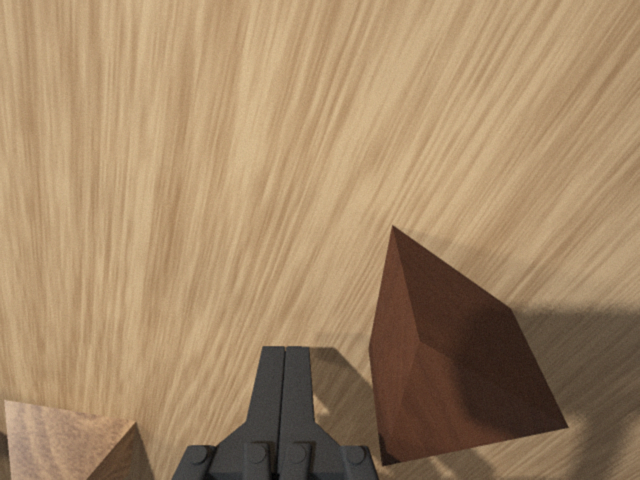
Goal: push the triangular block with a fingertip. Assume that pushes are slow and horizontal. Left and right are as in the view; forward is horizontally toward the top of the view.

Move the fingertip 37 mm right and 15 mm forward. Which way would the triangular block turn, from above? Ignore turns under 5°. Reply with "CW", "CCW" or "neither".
neither
